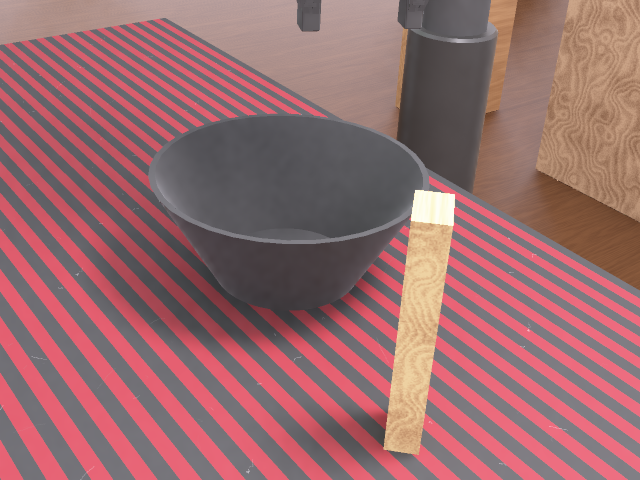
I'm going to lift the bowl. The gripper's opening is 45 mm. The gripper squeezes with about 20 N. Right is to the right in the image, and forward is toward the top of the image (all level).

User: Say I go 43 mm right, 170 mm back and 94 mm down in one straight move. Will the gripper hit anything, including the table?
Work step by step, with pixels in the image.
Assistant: Path of the gripper's tip: (359, 26) to (462, 381)
Height above the table: 143 mm to 49 mm
After 165 mm, a finger hits the tall block at (411, 217).
Answer: Yes.
